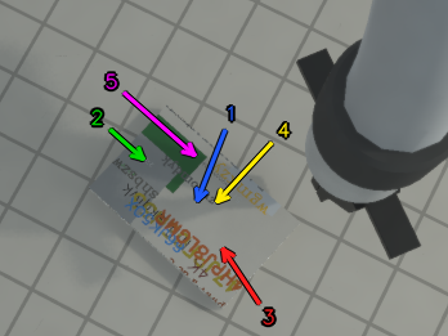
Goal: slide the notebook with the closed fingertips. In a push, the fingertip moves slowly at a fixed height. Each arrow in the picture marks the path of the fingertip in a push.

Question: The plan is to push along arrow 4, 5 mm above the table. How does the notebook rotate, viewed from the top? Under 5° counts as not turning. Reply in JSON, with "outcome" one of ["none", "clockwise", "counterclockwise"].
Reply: {"outcome": "clockwise"}
